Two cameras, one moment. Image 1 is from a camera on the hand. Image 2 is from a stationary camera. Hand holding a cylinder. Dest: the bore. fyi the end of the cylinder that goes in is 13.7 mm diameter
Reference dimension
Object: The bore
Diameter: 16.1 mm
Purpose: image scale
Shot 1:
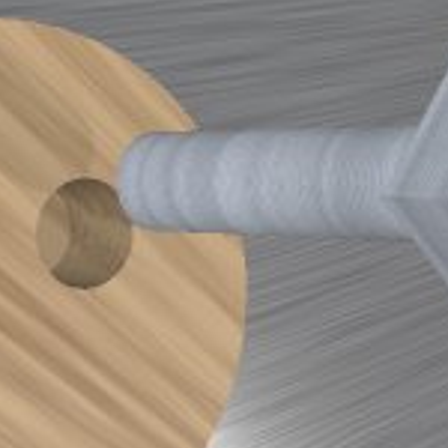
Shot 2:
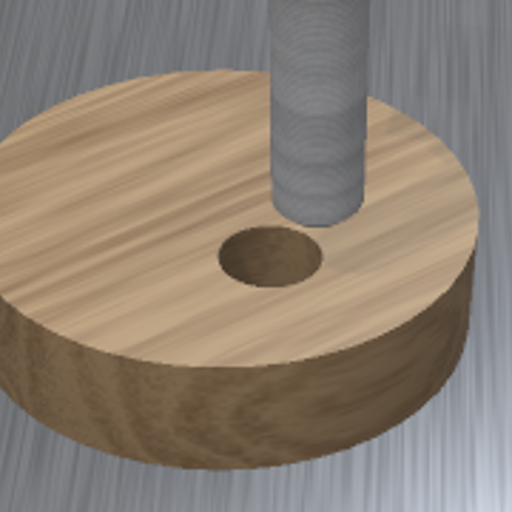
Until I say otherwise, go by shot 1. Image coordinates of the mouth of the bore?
(86, 233)
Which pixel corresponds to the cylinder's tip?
(146, 181)
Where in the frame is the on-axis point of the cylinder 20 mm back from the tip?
(247, 181)
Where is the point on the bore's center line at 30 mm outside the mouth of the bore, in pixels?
(214, 241)
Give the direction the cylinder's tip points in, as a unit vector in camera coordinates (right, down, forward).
[-0.79, -0.02, 0.61]
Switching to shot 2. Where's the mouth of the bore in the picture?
(270, 256)
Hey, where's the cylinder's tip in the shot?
(317, 206)
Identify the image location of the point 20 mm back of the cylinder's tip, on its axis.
(318, 91)
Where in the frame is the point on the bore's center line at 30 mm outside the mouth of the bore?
(272, 77)
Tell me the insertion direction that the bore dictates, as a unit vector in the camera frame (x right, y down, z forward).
[0.00, 0.65, 0.76]
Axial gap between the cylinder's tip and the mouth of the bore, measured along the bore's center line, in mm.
12 mm
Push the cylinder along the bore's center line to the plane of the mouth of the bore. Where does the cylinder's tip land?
(315, 272)
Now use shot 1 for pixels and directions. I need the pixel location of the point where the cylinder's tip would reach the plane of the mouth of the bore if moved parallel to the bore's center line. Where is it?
(100, 180)
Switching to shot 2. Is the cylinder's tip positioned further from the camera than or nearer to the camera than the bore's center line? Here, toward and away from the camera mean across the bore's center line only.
nearer
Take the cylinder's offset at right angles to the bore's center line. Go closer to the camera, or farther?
Farther.
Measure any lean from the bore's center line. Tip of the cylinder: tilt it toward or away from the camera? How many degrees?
Toward, 5°
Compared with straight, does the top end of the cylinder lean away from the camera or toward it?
toward
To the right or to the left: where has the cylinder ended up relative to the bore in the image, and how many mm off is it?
To the right, 7 mm
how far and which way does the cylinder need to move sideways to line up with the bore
7 mm left
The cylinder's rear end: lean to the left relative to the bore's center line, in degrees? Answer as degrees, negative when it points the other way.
1
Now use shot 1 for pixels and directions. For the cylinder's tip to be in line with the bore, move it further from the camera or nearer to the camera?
nearer
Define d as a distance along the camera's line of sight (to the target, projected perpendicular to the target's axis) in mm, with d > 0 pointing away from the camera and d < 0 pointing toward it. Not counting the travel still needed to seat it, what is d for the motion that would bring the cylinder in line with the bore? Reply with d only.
-2
